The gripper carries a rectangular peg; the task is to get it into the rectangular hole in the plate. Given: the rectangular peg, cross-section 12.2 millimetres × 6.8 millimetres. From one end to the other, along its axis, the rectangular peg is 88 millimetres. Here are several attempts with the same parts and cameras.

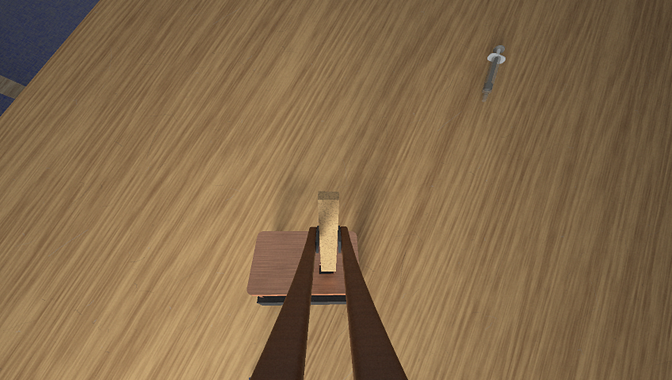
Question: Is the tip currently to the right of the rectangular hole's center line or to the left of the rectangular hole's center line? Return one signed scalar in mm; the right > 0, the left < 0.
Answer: 1.5
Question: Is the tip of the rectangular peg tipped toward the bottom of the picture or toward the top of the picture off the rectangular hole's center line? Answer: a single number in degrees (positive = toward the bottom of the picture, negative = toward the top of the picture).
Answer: 13
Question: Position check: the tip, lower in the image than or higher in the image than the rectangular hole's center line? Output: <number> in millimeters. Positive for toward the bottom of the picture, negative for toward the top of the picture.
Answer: 1.1
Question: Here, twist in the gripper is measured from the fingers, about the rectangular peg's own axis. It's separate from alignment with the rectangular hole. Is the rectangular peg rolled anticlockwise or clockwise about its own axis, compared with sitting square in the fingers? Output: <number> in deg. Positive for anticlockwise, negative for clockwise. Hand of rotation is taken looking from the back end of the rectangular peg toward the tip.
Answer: -1

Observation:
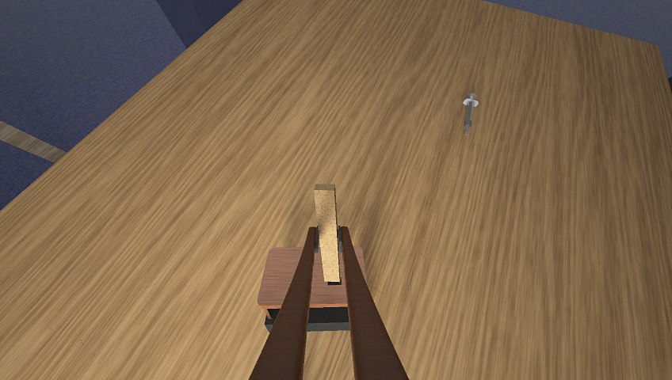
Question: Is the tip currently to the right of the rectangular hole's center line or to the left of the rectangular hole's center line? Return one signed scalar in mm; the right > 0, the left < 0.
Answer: -1.9
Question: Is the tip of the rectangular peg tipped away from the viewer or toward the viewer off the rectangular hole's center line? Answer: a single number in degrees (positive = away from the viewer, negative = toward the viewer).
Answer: -9
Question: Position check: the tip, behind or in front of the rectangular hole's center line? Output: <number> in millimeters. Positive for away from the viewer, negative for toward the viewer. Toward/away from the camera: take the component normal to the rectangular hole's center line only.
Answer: -9.2
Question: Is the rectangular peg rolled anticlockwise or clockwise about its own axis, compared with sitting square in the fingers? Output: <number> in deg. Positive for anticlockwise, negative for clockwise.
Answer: -6

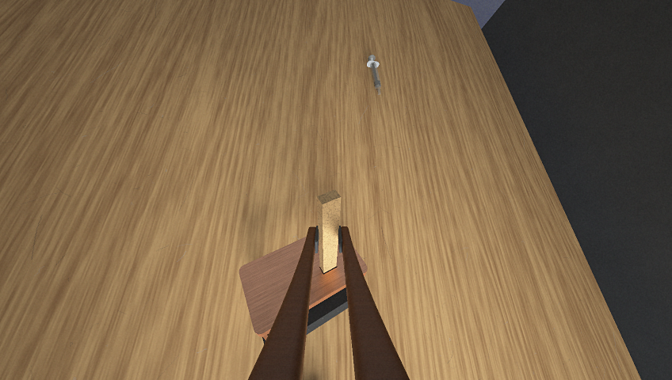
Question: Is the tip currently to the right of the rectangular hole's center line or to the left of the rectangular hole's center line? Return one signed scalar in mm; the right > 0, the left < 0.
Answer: -0.1
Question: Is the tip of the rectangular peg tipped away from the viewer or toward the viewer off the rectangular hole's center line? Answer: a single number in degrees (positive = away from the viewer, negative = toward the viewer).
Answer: 0
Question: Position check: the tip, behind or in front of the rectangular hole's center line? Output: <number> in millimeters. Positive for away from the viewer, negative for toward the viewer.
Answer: 0.1
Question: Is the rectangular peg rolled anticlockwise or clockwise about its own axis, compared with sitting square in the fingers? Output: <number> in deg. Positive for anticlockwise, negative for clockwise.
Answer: 29

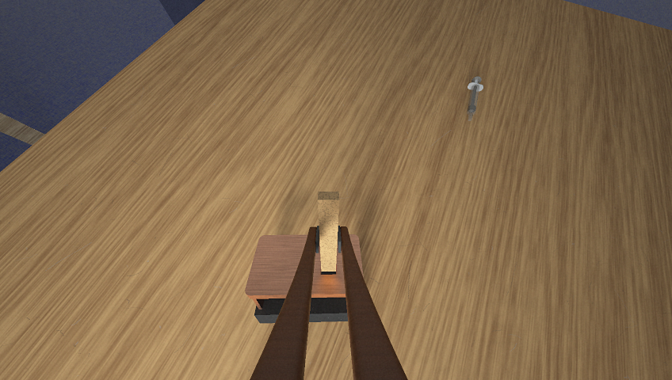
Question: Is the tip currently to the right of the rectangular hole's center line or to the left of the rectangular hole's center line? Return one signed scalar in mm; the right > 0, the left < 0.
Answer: 0.0
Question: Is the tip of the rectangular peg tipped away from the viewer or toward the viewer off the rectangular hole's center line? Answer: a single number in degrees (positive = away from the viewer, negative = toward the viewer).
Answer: 0
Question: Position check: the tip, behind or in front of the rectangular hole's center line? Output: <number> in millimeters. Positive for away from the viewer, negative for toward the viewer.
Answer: 0.0
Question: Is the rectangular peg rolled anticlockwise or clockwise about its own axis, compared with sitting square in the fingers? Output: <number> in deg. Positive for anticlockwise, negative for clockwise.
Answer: 0

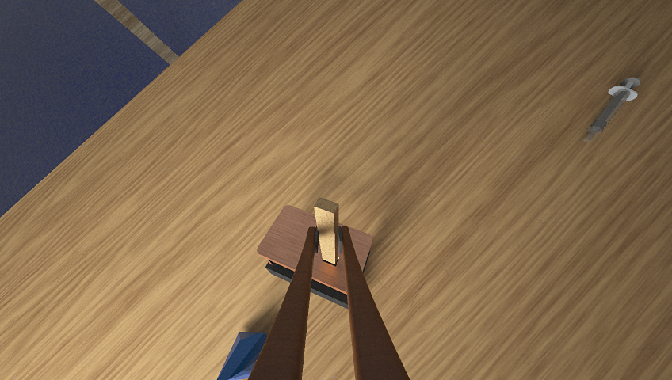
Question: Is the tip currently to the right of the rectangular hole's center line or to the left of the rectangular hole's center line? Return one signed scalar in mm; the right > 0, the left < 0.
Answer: -0.1
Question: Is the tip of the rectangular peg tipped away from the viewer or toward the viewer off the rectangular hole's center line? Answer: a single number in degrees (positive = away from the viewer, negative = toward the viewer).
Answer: 0
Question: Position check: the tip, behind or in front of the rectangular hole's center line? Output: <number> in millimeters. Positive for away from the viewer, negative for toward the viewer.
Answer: 0.0
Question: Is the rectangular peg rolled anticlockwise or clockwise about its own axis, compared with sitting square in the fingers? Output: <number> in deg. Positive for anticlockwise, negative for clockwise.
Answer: -23

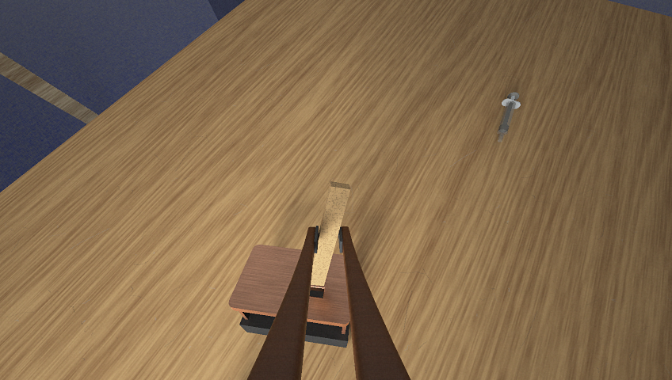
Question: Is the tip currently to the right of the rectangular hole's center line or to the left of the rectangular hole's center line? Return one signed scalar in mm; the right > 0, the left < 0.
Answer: 1.1
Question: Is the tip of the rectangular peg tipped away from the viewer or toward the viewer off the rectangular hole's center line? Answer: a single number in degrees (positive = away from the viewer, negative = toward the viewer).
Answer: -14
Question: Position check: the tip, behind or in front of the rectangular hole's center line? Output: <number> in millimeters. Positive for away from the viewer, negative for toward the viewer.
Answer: 3.3
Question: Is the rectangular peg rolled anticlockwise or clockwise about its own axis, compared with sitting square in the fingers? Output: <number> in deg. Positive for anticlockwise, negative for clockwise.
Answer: 2

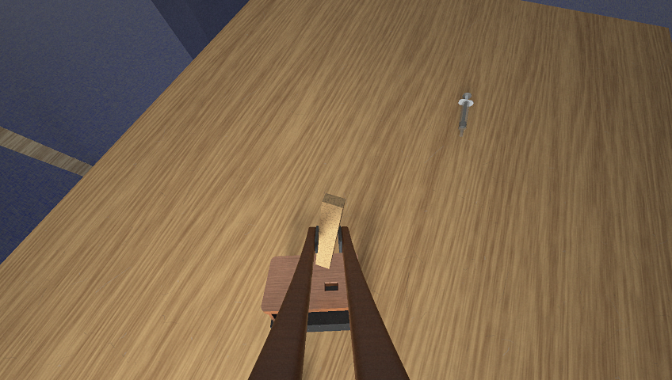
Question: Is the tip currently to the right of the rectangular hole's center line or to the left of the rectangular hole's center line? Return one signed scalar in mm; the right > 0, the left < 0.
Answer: -3.6
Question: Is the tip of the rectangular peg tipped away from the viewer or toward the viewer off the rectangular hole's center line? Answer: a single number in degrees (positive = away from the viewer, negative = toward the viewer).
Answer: 7
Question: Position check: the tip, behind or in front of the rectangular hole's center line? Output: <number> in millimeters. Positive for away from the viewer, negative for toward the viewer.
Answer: 2.5
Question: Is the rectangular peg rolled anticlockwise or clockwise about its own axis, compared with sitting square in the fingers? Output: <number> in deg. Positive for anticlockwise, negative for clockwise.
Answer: -18

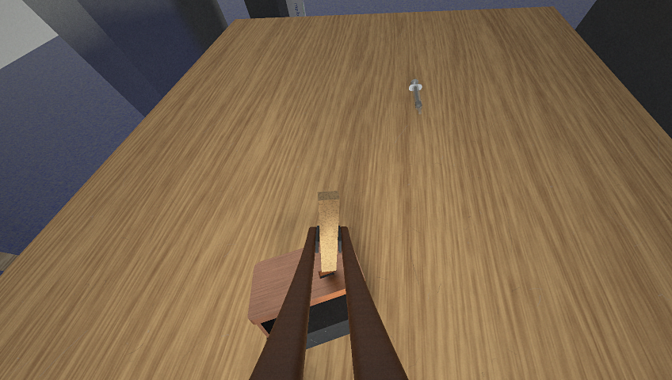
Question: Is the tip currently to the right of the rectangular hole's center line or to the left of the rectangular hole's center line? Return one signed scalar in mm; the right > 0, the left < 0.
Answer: 3.1
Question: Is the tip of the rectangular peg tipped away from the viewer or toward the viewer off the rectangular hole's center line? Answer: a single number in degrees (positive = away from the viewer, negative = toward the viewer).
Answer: 14
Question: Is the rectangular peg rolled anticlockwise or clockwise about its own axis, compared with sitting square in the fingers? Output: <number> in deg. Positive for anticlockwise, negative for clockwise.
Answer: 5
